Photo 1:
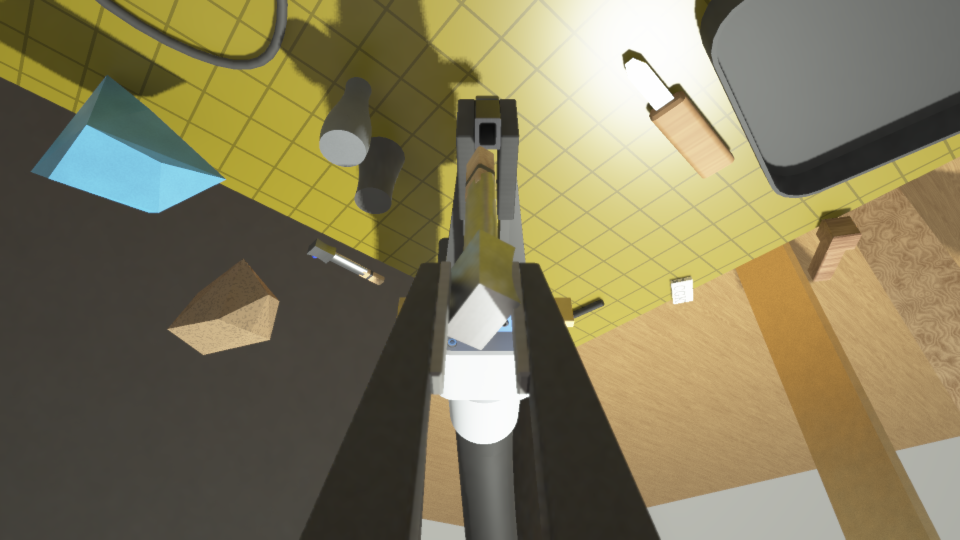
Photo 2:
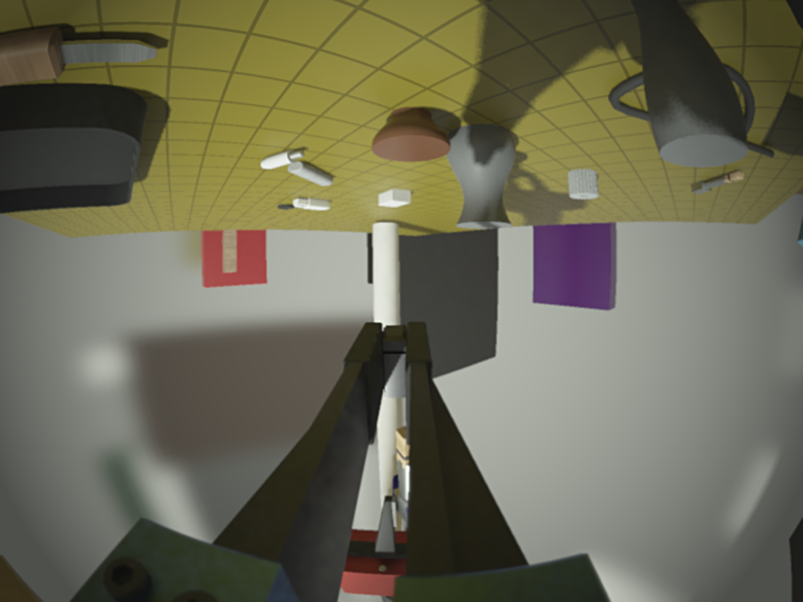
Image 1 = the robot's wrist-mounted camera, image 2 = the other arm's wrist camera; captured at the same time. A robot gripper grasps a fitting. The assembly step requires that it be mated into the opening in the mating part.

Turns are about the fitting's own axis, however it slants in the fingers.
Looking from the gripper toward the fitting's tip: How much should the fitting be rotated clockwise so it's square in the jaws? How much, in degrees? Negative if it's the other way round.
-31.1
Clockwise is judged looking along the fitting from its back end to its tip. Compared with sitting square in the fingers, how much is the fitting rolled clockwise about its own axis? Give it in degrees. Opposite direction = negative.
31.1
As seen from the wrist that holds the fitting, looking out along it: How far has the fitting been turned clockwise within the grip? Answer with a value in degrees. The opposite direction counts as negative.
31.1
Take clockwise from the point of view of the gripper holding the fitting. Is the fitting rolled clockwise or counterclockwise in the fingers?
clockwise
